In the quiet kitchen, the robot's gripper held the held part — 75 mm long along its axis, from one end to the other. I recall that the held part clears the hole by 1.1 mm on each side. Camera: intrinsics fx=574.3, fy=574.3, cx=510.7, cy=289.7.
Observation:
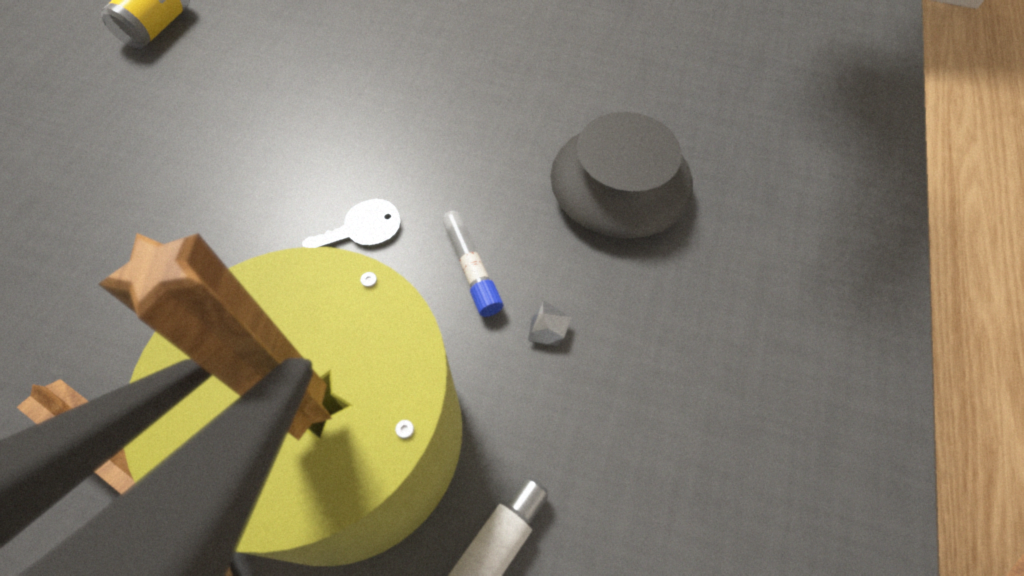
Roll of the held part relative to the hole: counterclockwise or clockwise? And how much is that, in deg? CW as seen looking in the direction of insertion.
clockwise, 18 degrees

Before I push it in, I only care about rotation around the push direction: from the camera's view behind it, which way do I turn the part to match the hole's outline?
Counterclockwise

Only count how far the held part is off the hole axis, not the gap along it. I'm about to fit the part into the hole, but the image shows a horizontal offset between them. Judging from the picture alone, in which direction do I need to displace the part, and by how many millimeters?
Left, 2.0 mm.

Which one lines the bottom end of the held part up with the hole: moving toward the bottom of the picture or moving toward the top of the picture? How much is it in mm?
up, 4.6 mm

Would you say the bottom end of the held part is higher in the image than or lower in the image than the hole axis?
lower

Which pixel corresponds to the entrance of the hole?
x=312, y=405

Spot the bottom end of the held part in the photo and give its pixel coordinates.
x=305, y=410

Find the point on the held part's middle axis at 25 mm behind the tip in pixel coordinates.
x=271, y=378

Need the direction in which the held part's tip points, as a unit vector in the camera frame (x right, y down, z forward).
[0.00, 0.48, 0.88]

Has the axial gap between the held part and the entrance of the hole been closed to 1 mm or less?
no

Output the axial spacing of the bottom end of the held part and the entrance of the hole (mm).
10.4 mm

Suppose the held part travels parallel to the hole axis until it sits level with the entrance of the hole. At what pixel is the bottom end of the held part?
x=317, y=421

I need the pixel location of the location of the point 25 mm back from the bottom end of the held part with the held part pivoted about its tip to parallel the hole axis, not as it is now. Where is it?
x=271, y=378

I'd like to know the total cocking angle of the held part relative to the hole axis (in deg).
0 degrees
